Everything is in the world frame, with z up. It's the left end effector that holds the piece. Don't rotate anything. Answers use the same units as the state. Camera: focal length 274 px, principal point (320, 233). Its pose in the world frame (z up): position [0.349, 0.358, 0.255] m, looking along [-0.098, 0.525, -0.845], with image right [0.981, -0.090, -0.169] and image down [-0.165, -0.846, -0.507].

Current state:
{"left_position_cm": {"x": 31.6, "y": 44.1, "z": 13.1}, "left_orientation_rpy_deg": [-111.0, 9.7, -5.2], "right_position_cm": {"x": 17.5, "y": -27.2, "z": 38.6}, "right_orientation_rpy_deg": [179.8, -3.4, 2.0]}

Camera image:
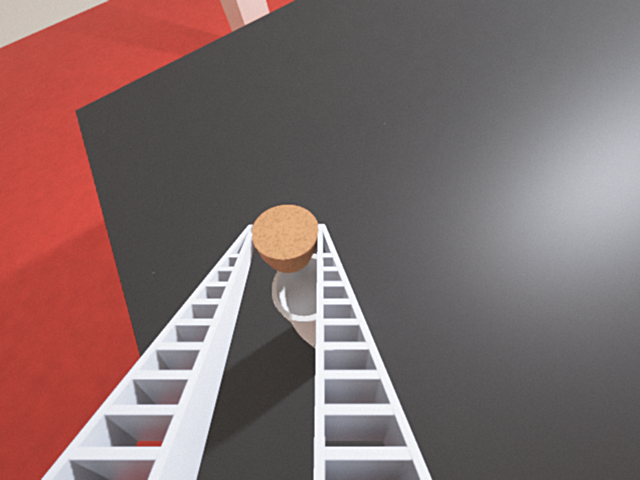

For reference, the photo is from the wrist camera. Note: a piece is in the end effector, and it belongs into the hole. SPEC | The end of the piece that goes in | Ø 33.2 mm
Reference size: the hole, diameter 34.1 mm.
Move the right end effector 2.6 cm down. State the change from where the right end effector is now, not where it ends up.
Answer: {"x": 0.0, "y": 0.0, "z": -2.6}

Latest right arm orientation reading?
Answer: [179.8, -3.4, 2.0]

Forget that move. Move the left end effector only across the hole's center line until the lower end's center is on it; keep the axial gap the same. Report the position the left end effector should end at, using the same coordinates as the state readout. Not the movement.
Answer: {"x": 32.4, "y": 42.0, "z": 13.1}
